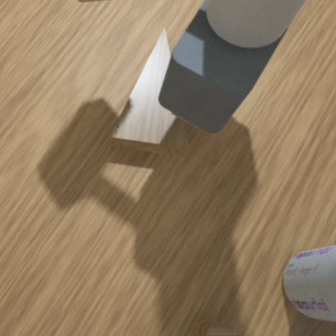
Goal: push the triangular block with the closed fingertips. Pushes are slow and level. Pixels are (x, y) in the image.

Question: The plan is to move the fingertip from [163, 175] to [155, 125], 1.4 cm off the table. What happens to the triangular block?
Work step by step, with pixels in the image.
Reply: In the image, it goes mostly up.
The center of mass is at [152, 107].
The push's line passes through the center of mass.
Pushing up, through the center of mass, slides it with almost no turn.
Answer: It slides along with almost no turn.
